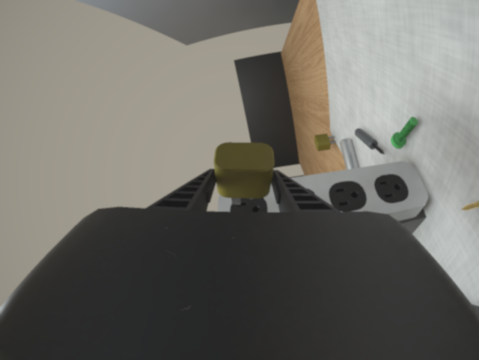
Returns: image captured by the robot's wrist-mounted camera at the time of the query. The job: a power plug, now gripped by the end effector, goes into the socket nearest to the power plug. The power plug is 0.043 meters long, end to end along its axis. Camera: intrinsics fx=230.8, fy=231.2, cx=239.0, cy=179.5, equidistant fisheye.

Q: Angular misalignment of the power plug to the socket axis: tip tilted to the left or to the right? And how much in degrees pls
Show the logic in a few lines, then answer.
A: Tip at [243, 196]
30 mm back along its center line: [243, 169]
If it were straight, that would be at [232, 170]
The difference has a component of 10.5 px to the right
At about 1.59 px/mm, that's 10.5 / 1.59 = 6.6 mm
Its tail end leans asin(6.6 / 30) = 13° that way, so its tip points to the left
So: left, 13°

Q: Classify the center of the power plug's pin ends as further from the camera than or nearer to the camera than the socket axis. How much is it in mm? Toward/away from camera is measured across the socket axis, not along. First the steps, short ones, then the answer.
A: Tip at [243, 196], socket at [248, 210]
Gap along the axis ≈ 19.5 mm
Pushed straight in, it lands at [248, 209]
Its miss has a component of 0.1 px nearer to the camera
Scale that way ≈ 1.05 px/mm
Offset = 0.1 / 1.05 = 0.1 mm
So: nearer, 0.1 mm

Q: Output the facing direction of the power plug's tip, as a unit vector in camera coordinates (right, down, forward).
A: [0.00, 0.62, 0.79]

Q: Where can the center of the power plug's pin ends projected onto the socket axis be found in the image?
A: [242, 196]
